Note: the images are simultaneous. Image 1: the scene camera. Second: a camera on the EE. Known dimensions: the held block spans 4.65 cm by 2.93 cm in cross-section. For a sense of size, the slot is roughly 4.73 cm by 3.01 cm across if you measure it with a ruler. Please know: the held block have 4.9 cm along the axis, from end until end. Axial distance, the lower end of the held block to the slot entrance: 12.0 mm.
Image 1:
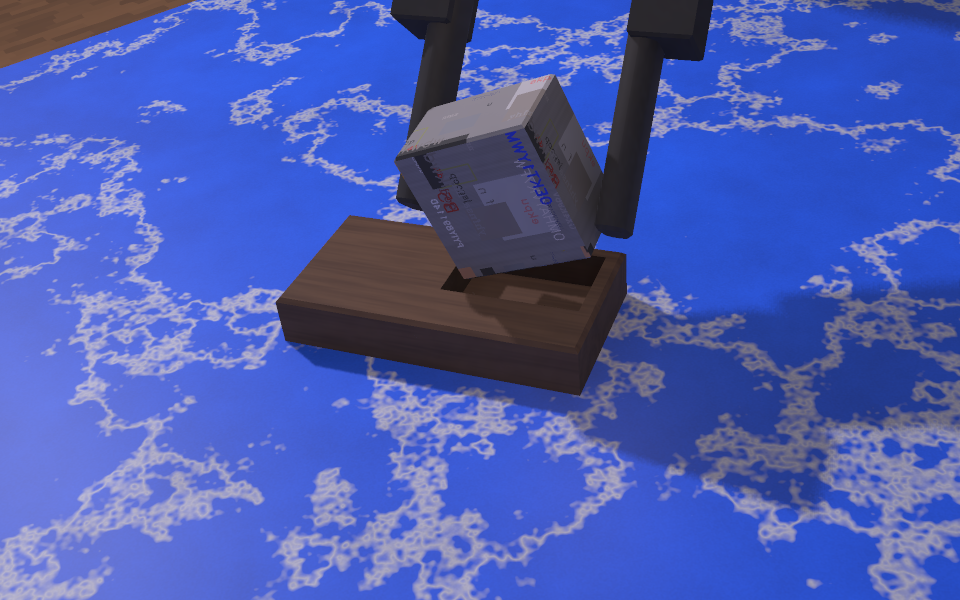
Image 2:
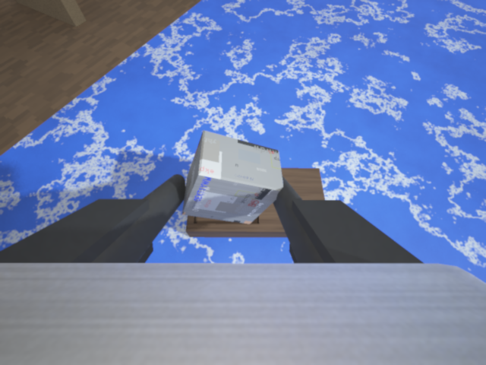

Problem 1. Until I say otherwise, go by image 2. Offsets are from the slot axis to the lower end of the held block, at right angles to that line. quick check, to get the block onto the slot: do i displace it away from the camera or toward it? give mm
away from the camera, 1.1 mm
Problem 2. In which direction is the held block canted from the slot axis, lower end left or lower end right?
left
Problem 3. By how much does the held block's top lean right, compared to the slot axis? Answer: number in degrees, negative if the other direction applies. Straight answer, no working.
21.3
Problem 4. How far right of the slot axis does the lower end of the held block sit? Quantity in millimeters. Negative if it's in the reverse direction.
-6.2
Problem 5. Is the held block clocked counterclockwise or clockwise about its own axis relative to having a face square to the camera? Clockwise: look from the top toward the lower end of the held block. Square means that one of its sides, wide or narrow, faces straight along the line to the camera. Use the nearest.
counterclockwise
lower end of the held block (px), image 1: [540, 241]
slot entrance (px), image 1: [523, 273]
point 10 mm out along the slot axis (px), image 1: [521, 248]
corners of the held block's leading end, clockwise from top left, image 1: [496, 227], [613, 203], [590, 257], [468, 279]
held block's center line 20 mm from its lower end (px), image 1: [513, 192]
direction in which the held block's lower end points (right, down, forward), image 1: [0.45, 0.75, 0.49]
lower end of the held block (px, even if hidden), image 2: [217, 200]
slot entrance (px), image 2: [227, 204]
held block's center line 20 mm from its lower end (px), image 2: [227, 186]
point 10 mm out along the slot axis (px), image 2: [226, 199]
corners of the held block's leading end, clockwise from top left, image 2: [188, 178], [246, 189], [247, 223], [183, 214]
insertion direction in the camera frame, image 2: [-0.02, 0.47, 0.88]
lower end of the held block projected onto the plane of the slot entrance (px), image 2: [219, 207]
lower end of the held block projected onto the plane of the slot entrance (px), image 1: [542, 272]
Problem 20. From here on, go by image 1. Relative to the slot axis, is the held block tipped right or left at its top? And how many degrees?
21.1° left
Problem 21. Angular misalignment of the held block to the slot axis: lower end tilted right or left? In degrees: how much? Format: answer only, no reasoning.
21.1° right
